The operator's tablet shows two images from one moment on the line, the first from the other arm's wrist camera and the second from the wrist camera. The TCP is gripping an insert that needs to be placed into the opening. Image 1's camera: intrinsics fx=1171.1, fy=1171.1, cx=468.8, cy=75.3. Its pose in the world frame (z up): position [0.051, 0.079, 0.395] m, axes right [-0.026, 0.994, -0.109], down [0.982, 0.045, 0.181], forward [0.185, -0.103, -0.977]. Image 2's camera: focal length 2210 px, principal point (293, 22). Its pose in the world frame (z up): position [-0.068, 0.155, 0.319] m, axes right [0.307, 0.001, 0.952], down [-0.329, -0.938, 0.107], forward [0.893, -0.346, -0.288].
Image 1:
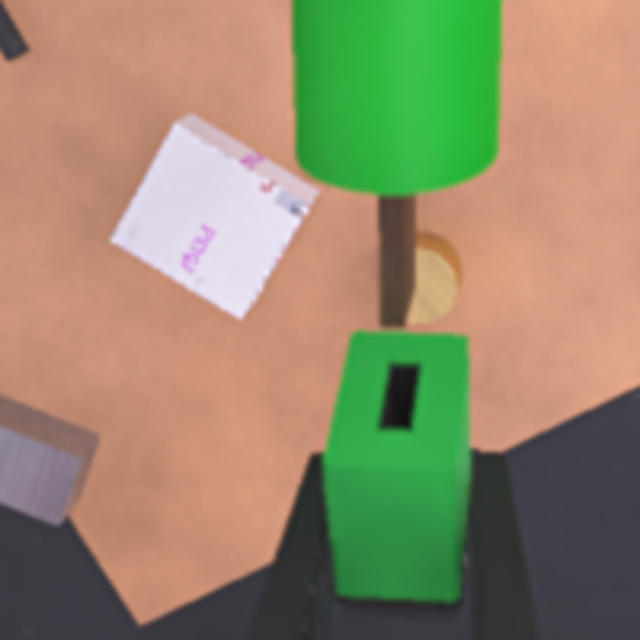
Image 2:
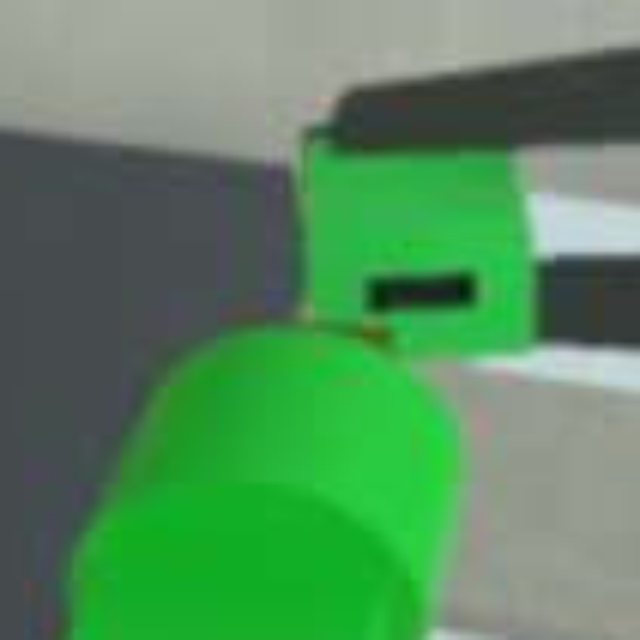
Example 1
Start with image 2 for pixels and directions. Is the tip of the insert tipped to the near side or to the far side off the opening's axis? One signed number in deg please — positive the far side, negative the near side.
+2

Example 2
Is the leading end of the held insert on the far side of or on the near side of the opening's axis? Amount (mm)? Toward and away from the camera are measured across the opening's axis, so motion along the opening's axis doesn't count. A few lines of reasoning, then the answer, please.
Image 2: tip at (344, 337), opening at (421, 292)
Image 1: tip at (398, 307), opening at (400, 395)
Let g be the gap along the axis, d the offset away from image 2's camera, and s the offset to the right in image 2
s ≈ -7.4 mm
In image 2 it looks 3.0 mm out along the axis: 0.46 g + 0.89 d + 0.03 s = 3.0
In image 1 it looks 9.8 mm out along the axis: 0.71 g + 0.06 d - 0.7 s = 9.8
Solving: g = 6.5 mm, d = 0.3 mm
So: 0.3 mm to the far side

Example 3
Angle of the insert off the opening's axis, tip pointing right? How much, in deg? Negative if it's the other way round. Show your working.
Tip at (344, 337)
30 mm back along its center line: (280, 516)
If it were straight, that would be at (359, 522)
The difference has a component of 78.7 px left
At about 12.79 px/mm, that's 78.7 / 12.79 = 6.2 mm
Its back end leans asin(6.2 / 30) = 12° that way, so its tip points right
So: +12

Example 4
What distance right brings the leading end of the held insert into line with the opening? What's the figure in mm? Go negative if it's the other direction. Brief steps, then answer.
Tip at (344, 337), opening at (421, 292)
Gap along the axis ≈ 6.4 mm
Pushed straight in, it lands at (342, 304)
Its miss has a component of 79.7 px left
Scale that way ≈ 10.71 px/mm
Offset = 79.7 / 10.71 = 7.4 mm
So: +7.4

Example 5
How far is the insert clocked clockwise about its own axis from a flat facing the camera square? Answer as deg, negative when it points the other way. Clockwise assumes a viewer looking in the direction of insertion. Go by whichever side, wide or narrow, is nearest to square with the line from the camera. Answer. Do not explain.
-19
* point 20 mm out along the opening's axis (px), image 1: (392, 253)
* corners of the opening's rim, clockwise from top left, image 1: (389, 362), (421, 363), (412, 431), (377, 429)
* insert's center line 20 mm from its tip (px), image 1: (398, 145)
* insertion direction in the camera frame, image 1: [0.01, 0.87, 0.49]
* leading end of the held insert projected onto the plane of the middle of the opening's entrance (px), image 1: (400, 349)
